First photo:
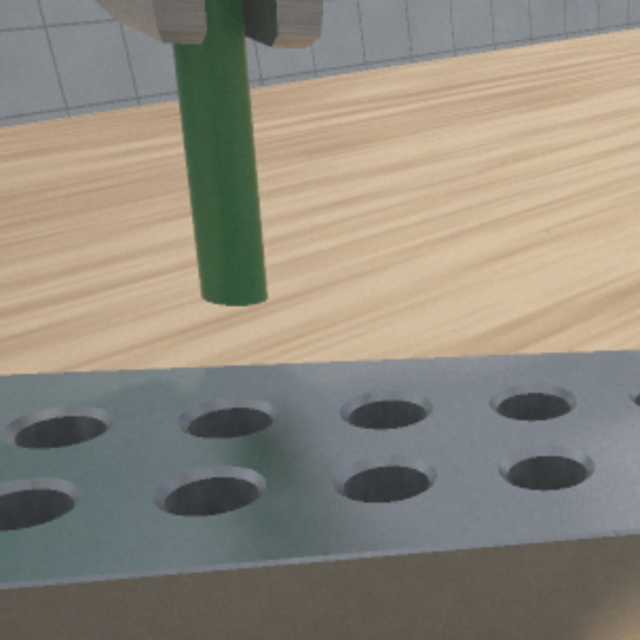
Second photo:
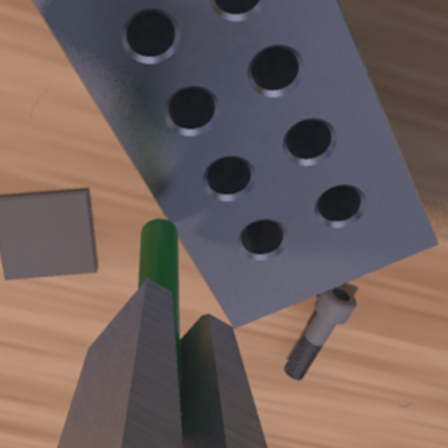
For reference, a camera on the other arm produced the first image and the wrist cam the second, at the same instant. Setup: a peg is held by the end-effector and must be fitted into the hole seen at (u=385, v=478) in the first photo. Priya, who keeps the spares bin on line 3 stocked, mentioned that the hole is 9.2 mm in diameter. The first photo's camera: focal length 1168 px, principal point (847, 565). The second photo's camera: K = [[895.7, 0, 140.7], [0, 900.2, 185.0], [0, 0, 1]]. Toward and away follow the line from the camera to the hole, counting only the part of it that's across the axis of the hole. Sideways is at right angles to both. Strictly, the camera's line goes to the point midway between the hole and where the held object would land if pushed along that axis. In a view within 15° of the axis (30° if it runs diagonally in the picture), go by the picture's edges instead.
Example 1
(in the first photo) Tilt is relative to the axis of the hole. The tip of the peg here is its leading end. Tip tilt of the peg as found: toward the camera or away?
As found, the tip is tilted 2° toward the camera.
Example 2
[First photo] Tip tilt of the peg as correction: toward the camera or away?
As correction, the tip should be tilted 2° away from the camera.
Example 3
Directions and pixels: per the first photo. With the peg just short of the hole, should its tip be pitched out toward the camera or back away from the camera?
Back away from the camera
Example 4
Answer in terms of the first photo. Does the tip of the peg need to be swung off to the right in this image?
Yes.
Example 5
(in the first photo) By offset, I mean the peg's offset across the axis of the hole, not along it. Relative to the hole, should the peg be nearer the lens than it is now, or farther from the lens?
Nearer
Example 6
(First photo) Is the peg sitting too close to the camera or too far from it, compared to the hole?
Too far
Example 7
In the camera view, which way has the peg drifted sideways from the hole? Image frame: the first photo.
To the left
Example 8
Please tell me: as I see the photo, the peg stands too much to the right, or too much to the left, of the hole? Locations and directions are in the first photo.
Too much to the left
